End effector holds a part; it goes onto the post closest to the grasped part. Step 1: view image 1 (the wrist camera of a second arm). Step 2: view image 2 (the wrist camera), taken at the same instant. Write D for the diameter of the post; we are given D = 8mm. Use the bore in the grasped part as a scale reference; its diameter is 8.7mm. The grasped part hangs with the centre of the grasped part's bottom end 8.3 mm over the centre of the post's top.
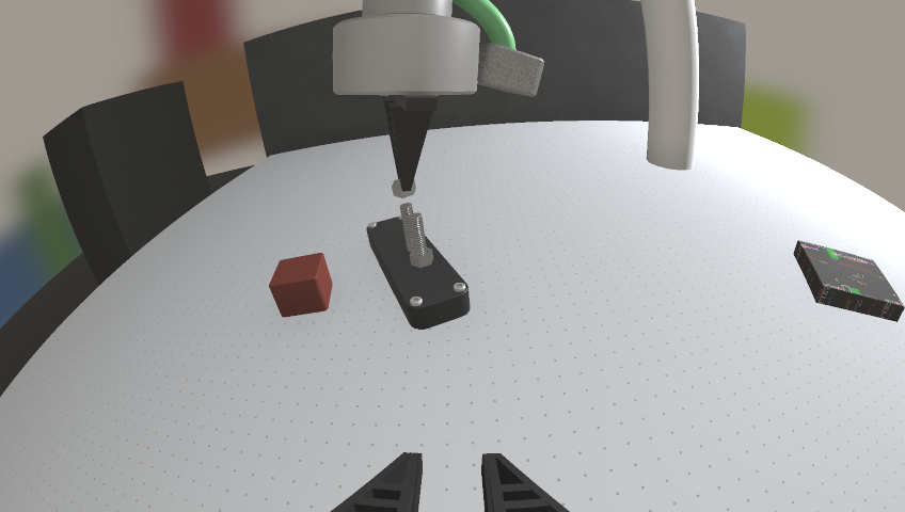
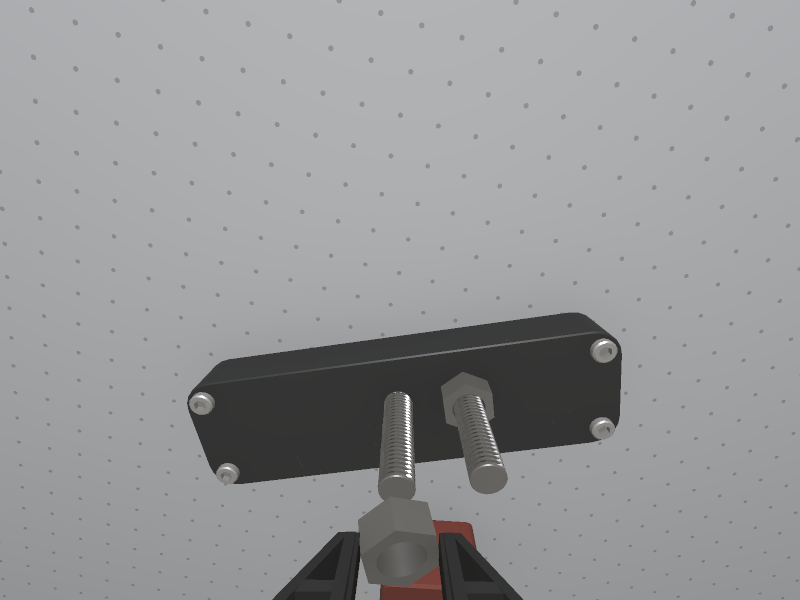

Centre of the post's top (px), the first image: [405, 205]
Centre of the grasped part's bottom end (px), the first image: [405, 192]
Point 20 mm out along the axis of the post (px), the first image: [400, 174]
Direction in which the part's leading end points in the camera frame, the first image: [0.11, 0.75, 0.65]
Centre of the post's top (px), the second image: [396, 490]
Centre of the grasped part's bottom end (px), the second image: [395, 523]
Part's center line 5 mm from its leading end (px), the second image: [400, 549]
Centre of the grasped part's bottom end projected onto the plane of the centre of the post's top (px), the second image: [396, 487]
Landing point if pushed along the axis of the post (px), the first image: [407, 204]
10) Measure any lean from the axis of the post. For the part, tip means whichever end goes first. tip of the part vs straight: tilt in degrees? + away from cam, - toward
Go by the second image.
-3°
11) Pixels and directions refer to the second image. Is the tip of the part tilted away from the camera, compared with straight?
No
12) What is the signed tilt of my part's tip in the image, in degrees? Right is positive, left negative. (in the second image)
-10°
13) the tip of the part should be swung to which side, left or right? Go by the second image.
right
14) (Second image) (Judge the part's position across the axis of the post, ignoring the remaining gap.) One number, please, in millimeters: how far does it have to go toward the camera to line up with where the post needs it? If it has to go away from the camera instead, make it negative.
-0.7 mm
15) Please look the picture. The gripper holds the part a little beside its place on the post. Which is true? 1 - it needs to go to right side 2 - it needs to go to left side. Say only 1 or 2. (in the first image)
2
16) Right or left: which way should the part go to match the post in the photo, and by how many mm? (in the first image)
Left, 0.7 mm
